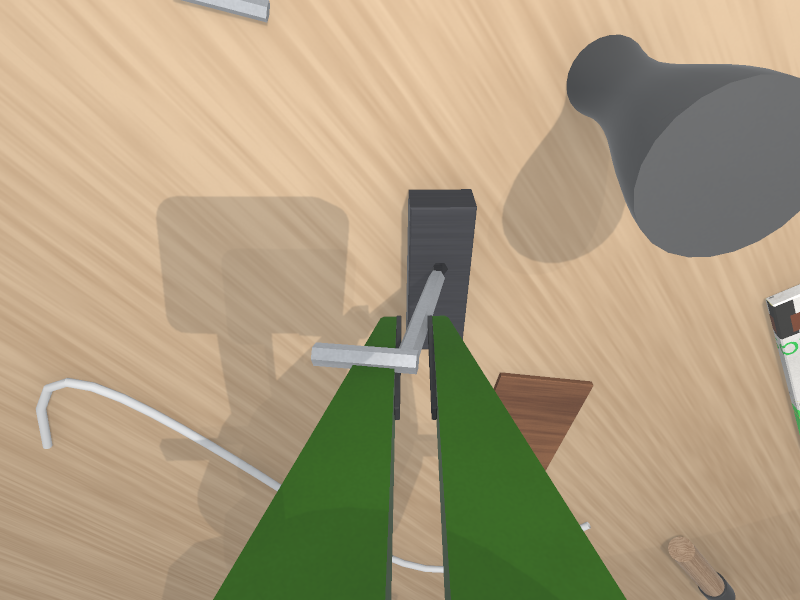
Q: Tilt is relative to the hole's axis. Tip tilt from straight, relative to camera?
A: 18° away from the camera.

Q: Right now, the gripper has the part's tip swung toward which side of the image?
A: Right

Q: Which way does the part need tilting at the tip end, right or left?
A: Left

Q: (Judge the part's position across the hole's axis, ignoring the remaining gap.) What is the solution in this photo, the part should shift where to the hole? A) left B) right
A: B
